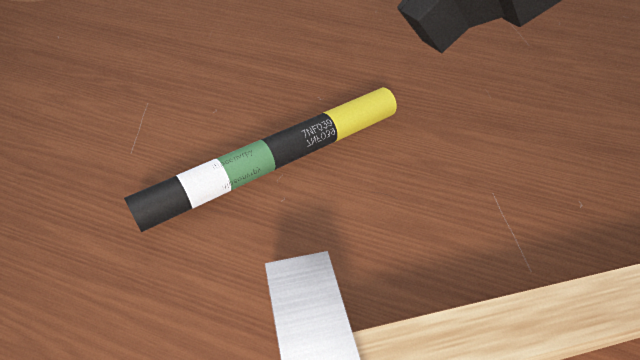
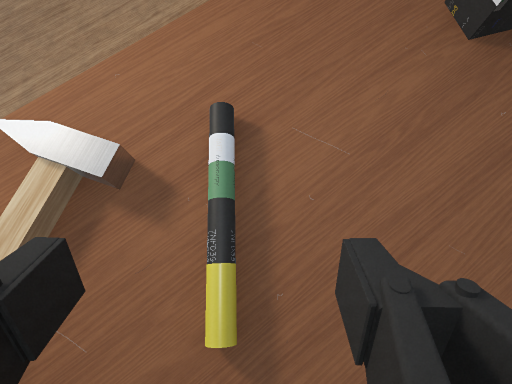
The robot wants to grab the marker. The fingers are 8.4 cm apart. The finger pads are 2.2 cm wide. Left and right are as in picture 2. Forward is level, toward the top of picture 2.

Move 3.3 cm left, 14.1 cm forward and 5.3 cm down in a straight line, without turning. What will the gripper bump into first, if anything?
Nothing
